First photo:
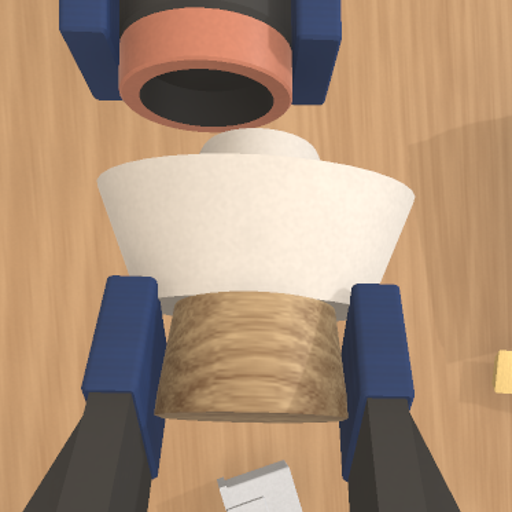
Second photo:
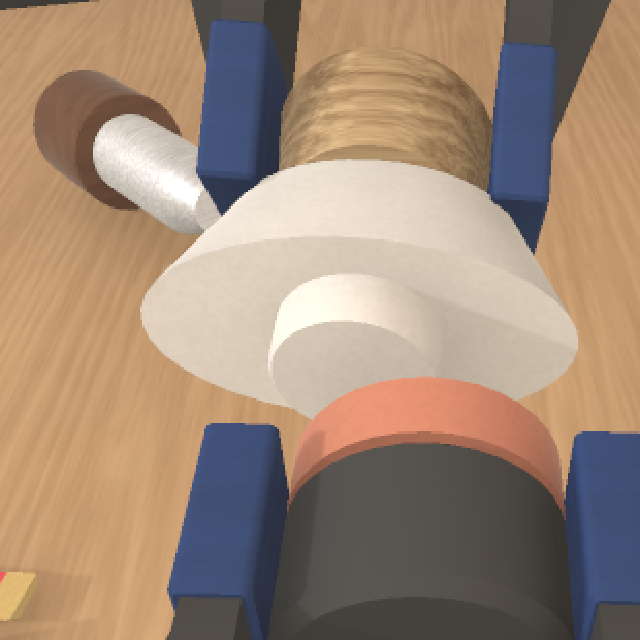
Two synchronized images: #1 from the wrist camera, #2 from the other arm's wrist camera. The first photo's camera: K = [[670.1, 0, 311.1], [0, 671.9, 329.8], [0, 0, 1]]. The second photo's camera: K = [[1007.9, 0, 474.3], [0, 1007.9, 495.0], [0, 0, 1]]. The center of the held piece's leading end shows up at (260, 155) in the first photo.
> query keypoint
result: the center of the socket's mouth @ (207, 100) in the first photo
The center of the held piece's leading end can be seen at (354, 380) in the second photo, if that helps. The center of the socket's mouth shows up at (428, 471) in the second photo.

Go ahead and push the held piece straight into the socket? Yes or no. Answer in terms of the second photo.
No. Tilt the held piece's back end 5° to the far side, pivoting on its leading end. Shift the held piece 8 mm right and 3 mm to the far side. Then guide it straight in.

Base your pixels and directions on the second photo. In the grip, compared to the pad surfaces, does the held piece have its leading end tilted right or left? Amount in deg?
0°
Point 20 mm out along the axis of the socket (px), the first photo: (208, 223)
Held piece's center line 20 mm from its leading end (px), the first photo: (256, 280)
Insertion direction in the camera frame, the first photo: [-0.02, -1.00, 0.09]
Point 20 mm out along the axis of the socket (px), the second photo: (433, 341)
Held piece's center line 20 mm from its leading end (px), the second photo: (372, 253)
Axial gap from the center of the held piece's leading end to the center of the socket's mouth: 10 mm
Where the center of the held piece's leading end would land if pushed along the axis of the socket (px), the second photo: (346, 448)
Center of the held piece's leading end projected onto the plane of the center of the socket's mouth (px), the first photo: (259, 93)
